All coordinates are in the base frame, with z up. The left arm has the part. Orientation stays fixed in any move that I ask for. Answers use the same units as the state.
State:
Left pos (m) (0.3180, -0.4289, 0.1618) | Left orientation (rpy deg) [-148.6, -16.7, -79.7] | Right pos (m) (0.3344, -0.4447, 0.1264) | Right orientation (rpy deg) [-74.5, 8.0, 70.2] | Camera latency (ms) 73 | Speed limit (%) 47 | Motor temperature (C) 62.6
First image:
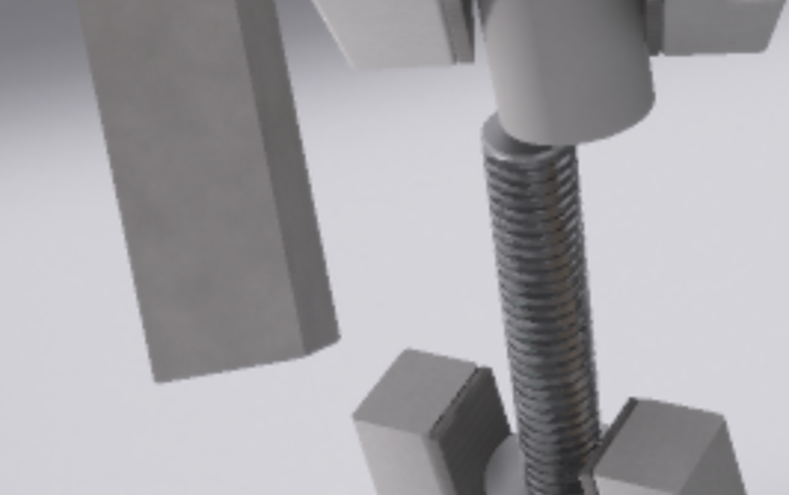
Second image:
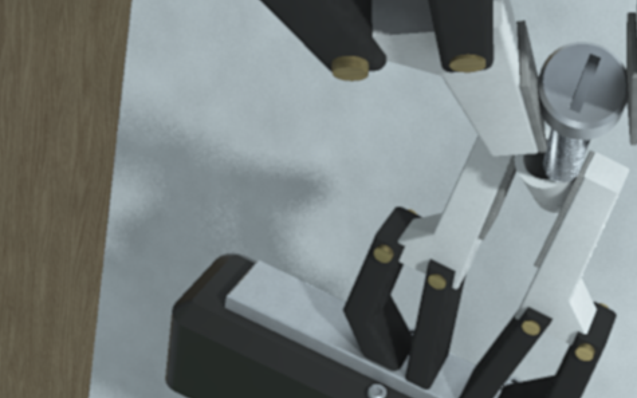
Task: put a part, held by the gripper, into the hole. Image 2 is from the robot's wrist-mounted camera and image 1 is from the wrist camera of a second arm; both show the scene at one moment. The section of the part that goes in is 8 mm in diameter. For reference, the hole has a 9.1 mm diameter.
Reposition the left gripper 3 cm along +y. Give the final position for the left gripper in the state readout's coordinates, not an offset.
(0.3180, -0.3989, 0.1618)
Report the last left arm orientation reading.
[-148.6, -16.7, -79.7]
